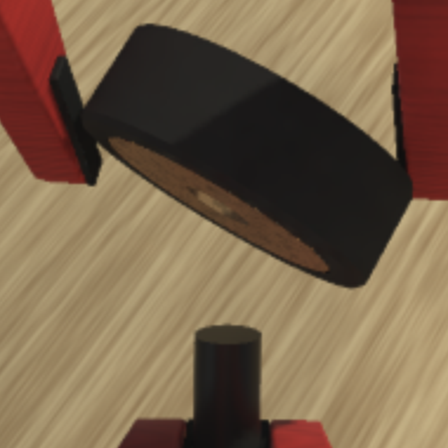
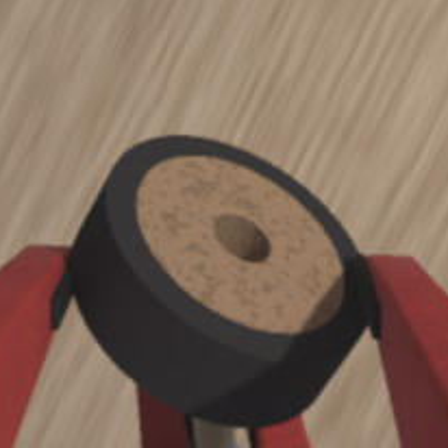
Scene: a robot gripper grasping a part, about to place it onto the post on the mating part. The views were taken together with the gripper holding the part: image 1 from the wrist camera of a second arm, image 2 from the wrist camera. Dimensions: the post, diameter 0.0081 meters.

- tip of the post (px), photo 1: (227, 334)
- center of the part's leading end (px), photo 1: (217, 206)
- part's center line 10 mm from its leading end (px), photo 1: (259, 135)
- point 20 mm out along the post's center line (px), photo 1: (229, 167)
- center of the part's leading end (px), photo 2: (200, 304)
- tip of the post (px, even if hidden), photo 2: (211, 345)
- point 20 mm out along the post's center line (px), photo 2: (210, 290)
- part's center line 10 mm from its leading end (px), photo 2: (232, 252)
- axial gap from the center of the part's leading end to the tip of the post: 15 mm
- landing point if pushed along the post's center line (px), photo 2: (202, 344)
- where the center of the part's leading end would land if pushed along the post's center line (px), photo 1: (216, 333)

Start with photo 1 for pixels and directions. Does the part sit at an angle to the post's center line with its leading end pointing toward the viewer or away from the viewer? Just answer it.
toward

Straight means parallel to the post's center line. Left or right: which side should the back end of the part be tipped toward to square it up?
Left

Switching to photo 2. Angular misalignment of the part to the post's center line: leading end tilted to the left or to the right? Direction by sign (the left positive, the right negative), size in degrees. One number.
27

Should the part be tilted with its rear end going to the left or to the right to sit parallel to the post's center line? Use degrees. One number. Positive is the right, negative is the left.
-27
